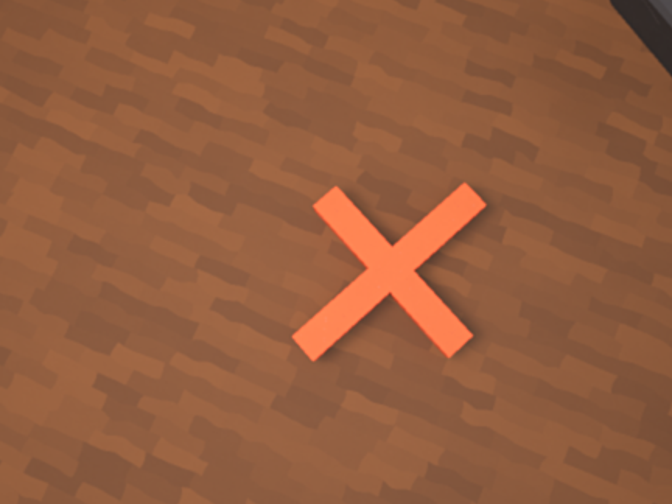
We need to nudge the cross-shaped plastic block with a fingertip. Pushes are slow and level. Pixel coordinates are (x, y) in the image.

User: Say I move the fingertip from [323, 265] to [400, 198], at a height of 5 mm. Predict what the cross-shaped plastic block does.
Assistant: It slides, and turns clockwise by about 35° (seen from above).
